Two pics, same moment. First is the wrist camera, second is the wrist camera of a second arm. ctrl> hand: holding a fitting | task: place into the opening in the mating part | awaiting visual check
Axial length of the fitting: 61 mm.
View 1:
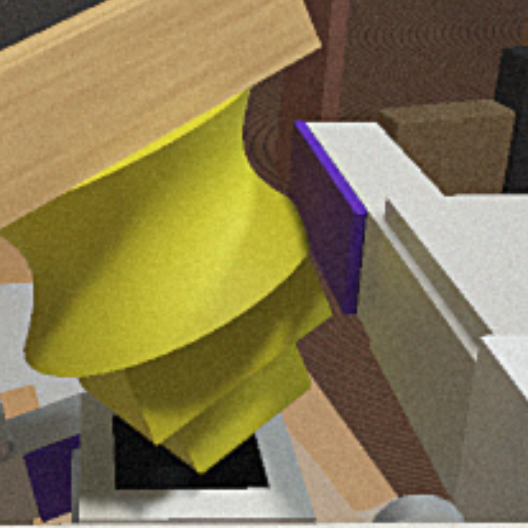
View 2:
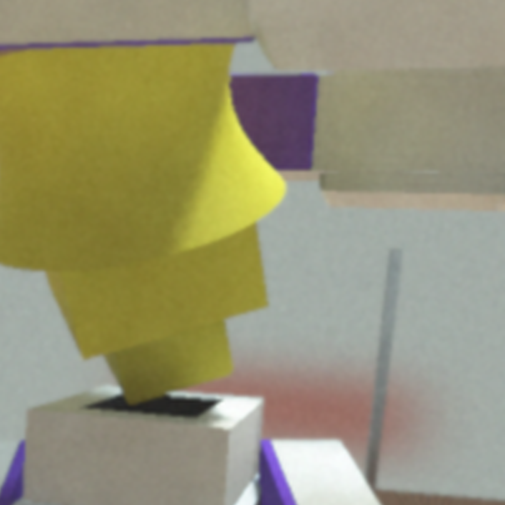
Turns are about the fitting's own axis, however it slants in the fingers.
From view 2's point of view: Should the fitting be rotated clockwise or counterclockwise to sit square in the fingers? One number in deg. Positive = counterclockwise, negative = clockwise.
-26
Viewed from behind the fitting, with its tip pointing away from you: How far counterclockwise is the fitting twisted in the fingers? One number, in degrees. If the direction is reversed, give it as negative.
26
